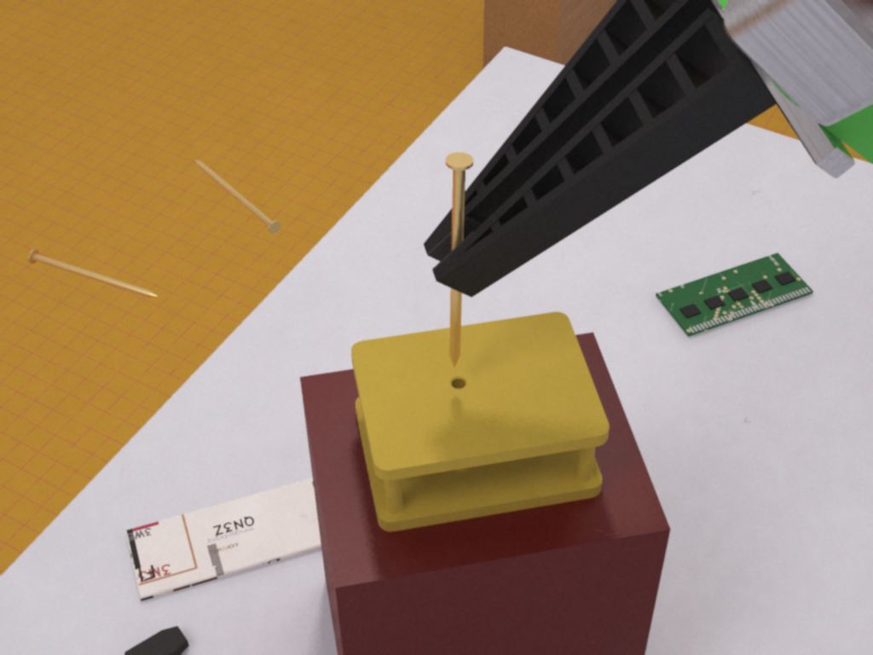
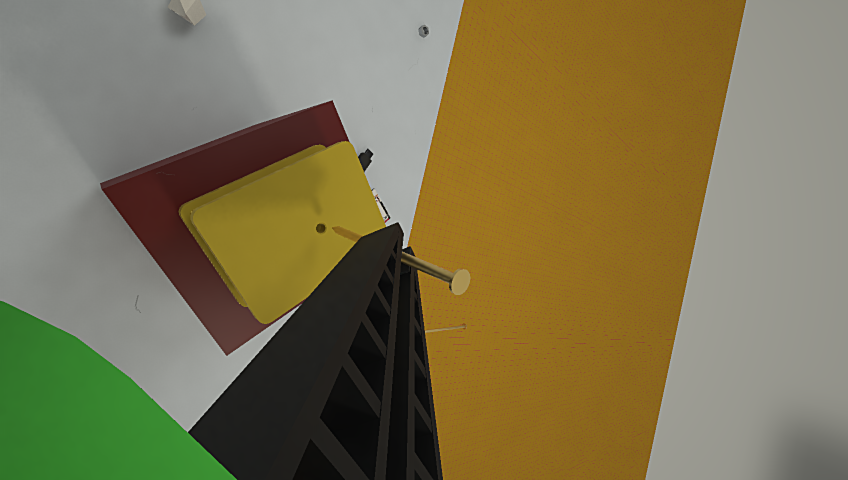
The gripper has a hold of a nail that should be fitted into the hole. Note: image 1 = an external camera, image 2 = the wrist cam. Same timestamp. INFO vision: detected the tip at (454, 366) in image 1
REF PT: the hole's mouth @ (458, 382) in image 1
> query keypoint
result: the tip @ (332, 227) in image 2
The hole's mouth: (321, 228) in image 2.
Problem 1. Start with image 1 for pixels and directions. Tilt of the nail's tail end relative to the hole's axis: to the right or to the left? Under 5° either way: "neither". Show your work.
Tip at (454, 366)
50 mm back along its center line: (457, 236)
If it were straight, that would be at (454, 247)
The difference has a component of 3.0 px to the right
At about 3.54 px/mm, that's 3.0 / 3.54 = 0.8 mm
Its tail end leans asin(0.8 / 50) = 1° that way, so its tip points to the left
Answer: neither
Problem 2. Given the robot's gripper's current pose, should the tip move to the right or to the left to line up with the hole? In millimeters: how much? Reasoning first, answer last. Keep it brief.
Tip at (454, 366), hole at (458, 382)
Gap along the axis ≈ 8.6 mm
Pushed straight in, it lands at (454, 384)
Its miss has a component of 4.2 px to the left
Scale that way ≈ 3.19 px/mm
Offset = 4.2 / 3.19 = 1.3 mm
Answer: Right, 1.3 mm
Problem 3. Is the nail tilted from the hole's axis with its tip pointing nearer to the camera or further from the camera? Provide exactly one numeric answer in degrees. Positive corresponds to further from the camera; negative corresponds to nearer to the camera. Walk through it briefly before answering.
If it were straight, the nail would be seen about 42° from end-on
It's seen about 48° from end-on
Its tail end leans 48 - 42 = 6° further from the camera, so its tip points nearer to the camera
Answer: -6
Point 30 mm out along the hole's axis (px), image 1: (458, 315)
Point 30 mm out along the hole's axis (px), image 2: (356, 236)
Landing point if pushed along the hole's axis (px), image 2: (323, 225)
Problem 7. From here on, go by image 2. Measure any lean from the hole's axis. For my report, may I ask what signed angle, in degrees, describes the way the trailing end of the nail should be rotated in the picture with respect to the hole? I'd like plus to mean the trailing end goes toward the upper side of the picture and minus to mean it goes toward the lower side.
+5°
